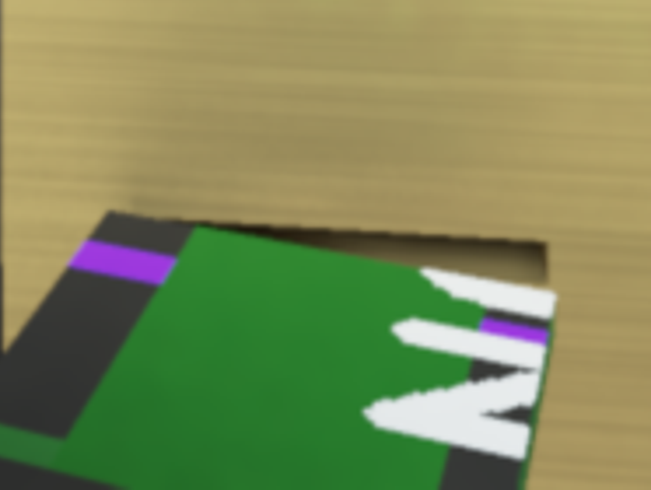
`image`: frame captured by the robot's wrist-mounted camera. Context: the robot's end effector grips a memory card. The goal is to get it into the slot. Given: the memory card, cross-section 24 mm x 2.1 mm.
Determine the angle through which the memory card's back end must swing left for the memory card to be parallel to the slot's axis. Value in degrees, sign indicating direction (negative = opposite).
-13
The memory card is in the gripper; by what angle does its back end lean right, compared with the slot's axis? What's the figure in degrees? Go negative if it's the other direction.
-13
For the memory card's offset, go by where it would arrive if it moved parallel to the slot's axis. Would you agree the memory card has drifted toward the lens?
Yes
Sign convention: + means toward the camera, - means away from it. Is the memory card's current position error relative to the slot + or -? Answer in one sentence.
The error is +.
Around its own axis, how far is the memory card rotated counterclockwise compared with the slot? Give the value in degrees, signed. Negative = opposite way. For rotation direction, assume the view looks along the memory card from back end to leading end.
0
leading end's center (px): (322,267)
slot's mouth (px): (321,249)
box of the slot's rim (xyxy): [102, 214, 547, 285]
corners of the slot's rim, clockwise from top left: (102,214), (547,241), (547,285), (102,257)
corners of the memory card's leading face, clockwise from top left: (109,207), (555,291), (555,332), (109,244)
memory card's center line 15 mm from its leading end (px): (239,449)
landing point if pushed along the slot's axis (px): (323,227)
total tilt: 13 degrees
